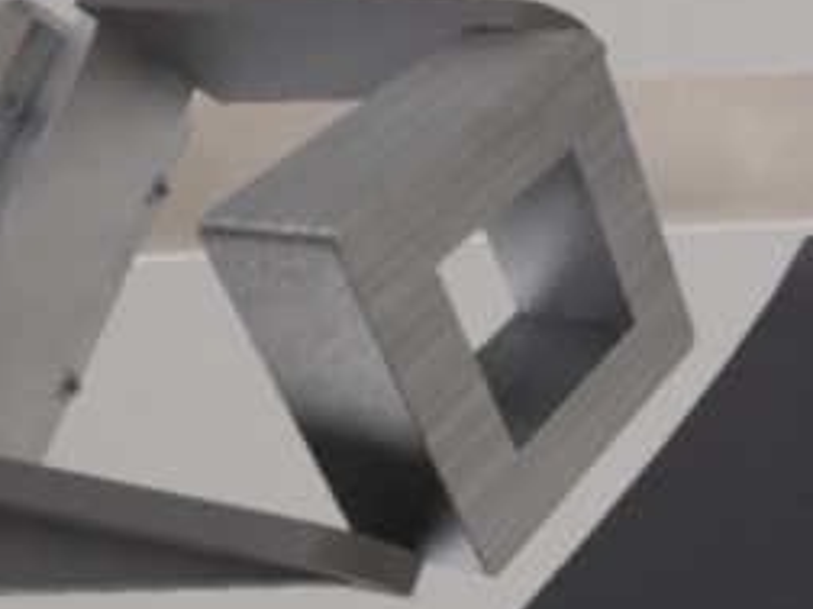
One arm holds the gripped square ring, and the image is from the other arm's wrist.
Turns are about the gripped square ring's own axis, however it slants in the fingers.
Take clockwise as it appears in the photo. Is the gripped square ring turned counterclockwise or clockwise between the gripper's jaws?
Clockwise
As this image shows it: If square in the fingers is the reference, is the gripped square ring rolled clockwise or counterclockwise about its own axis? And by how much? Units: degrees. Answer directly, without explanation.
Clockwise, 31.7°
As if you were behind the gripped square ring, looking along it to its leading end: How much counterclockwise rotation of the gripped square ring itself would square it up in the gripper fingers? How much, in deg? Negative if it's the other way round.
-31.7
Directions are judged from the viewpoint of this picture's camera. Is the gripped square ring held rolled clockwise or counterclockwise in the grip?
Clockwise
